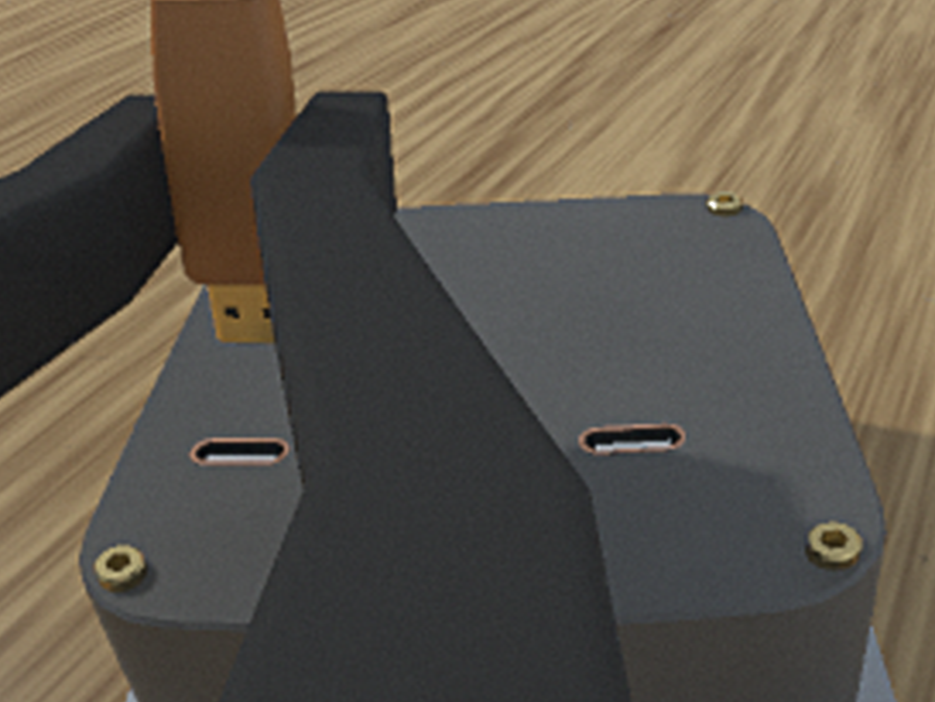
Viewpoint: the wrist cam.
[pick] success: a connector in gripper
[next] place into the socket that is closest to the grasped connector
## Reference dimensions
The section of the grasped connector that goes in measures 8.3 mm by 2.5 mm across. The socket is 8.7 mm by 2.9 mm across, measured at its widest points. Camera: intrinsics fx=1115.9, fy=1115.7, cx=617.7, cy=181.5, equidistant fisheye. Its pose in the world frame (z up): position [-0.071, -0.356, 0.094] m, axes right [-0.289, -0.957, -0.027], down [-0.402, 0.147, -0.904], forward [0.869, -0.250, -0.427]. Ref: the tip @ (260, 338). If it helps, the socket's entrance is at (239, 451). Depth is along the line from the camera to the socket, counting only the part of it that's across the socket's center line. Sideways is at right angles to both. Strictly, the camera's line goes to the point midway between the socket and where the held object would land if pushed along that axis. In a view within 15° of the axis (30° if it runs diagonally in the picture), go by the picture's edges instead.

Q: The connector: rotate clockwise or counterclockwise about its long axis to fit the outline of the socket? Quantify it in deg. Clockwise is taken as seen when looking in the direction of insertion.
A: 3 deg counterclockwise

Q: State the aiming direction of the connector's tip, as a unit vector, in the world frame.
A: [-0.04, 0.04, -1.00]

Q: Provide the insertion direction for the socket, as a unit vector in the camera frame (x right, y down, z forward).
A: [0.03, 0.90, 0.43]

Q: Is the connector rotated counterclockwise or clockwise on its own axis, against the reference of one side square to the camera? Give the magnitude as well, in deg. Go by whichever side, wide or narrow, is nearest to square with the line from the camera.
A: 21 deg clockwise

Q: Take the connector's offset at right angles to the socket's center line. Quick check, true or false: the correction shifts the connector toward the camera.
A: True

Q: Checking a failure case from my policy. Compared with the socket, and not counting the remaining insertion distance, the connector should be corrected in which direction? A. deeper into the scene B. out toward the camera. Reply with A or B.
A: B

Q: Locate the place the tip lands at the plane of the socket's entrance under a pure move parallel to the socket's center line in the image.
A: (280, 425)

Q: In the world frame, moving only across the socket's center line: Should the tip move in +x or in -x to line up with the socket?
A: -x

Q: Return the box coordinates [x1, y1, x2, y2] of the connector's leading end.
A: [216, 330, 304, 346]

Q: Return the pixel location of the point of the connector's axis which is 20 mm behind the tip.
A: (229, 128)

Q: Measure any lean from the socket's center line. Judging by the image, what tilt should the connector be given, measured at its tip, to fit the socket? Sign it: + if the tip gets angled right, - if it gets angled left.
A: 2°

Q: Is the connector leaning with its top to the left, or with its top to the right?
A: Top to the right

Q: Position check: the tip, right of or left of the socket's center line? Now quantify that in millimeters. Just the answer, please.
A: 4.4 mm right

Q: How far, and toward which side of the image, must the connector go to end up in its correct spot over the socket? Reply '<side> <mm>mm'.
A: left 4.4mm

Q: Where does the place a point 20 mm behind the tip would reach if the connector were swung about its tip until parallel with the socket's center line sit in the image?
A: (219, 132)

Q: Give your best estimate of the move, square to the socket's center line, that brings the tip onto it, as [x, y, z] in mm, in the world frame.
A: [-3.2, 4.0, 0.0]

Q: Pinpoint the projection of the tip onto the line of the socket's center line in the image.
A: (216, 364)
